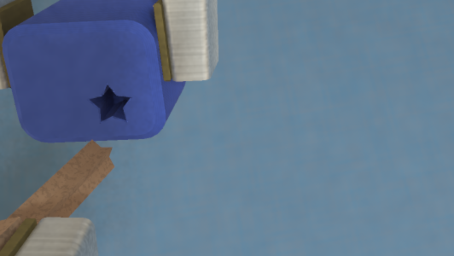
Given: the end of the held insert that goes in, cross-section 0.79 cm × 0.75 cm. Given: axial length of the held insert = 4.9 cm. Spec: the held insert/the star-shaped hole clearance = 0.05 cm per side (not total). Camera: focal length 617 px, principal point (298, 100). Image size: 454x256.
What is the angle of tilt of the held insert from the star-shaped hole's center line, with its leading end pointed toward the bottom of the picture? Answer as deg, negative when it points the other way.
-1
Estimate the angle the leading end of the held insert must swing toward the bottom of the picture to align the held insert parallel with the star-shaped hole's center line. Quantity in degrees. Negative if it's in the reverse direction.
1
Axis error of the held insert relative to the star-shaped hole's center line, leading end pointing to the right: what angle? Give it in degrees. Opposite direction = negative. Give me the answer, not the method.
9
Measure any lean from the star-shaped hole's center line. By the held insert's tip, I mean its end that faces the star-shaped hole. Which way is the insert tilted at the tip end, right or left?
Right
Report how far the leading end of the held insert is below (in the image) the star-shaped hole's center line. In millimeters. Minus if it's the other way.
7
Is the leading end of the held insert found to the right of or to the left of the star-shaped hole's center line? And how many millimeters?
0 mm
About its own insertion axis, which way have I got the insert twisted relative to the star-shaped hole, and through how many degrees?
Counterclockwise, through 14 degrees.
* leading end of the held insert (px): (99, 155)
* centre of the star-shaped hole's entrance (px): (110, 105)
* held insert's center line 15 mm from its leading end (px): (65, 190)
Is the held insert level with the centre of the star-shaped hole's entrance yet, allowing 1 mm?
no
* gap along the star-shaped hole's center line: 12 mm
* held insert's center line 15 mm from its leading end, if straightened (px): (76, 189)
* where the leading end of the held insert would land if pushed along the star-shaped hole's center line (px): (114, 133)
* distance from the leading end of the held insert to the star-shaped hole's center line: 7 mm
